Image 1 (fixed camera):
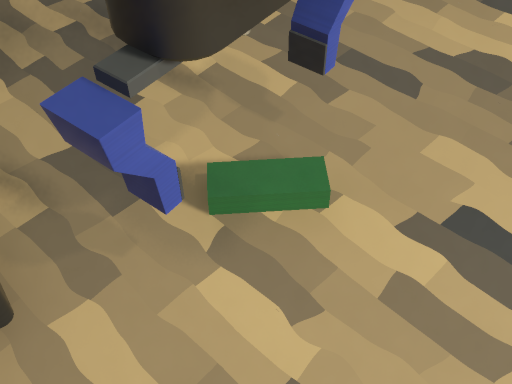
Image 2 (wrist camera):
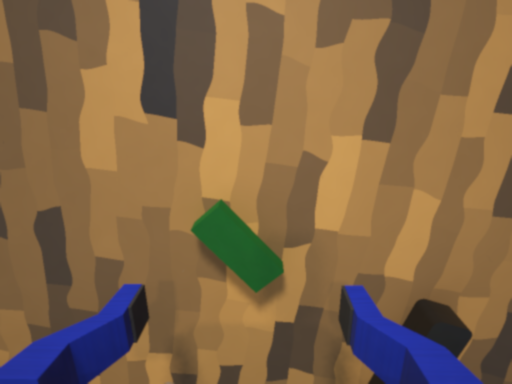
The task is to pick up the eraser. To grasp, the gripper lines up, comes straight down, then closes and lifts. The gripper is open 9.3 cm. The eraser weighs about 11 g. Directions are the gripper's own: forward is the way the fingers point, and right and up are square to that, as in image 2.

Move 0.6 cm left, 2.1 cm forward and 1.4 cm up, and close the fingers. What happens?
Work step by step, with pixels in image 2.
Open fingertips: (146, 253) and (320, 254)
Their height above the table: 2.2 cm
Way in: clear.
Between the pads: nothing. They close 1.0 cm short of it.
Answer: The fingers miss it, and close on air.
